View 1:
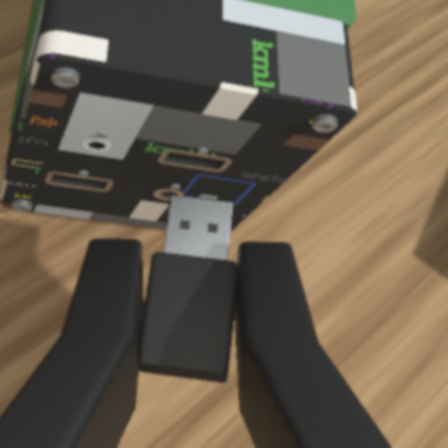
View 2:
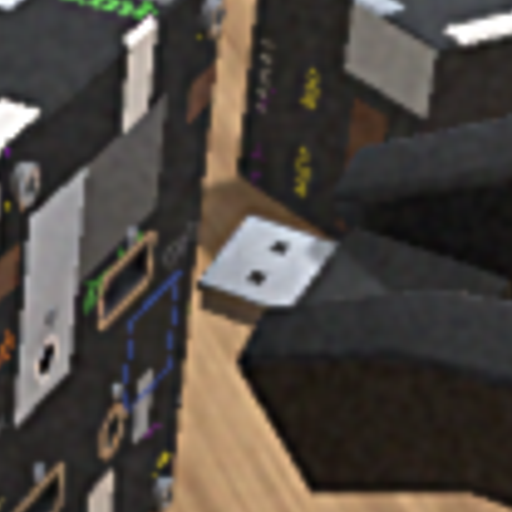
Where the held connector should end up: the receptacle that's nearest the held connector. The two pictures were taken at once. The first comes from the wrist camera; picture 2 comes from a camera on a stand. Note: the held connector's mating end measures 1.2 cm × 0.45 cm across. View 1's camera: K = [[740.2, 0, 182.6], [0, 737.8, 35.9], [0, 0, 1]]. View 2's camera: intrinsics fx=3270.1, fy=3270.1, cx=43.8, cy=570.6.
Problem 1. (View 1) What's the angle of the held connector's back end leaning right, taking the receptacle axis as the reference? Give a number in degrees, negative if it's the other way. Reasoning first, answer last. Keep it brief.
Tip at [201, 202]
30 mm back along its center line: [183, 365]
If it were straight, that would be at [198, 367]
The difference has a component of 15.8 px left
At about 5.78 px/mm, that's 15.8 / 5.78 = 2.7 mm
Its back end leans asin(2.7 / 30) = 5° that way, so its tip points right
=> -5
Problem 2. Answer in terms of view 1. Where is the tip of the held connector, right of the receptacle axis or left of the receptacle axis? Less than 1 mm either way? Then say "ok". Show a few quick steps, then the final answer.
Tip at [201, 202], receptacle at [194, 160]
Gap along the axis ≈ 11.5 mm
Pushed straight in, it lands at [202, 149]
Its miss has a component of 7.6 px right
Scale that way ≈ 4.81 px/mm
Offset = 7.6 / 4.81 = 1.6 mm
=> right
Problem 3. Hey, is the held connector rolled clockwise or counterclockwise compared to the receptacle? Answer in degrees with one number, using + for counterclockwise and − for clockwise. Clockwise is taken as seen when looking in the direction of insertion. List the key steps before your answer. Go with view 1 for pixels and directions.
Across its tip, its midline runs from [171, 199] to [232, 206]
Matched to the receptacle, that would run from [172, 196] to [230, 209]
So it's rolled about 17° counterclockwise
=> 17
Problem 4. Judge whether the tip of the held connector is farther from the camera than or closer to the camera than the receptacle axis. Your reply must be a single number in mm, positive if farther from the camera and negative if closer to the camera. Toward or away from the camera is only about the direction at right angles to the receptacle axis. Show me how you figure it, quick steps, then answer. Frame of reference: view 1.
View 1: tip at [201, 202], receptacle at [194, 160]
View 2: tip at [223, 262], receptacle at [125, 280]
Let g be the gap along the axis, d the offset away from view 1's camera, and s the offset to the right in view 1
s ≈ 1.6 mm
In view 1 it looks 8.1 mm out along the axis: 0.91 g + 0.42 d = 8.1
In view 2 it looks -4.9 mm across the axis (down is positive): 0.67 d - 0.74 s = -4.9
Solving: g = 11.5 mm, d = -5.5 mm
=> -5.5
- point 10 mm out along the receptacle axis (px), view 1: [193, 205]
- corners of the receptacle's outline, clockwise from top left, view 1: [169, 151], [227, 160], [219, 169], [162, 161]
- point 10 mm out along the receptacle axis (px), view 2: [207, 303]
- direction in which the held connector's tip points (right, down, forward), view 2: [-0.86, -0.34, 0.39]
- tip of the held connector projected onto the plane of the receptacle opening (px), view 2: [129, 235]
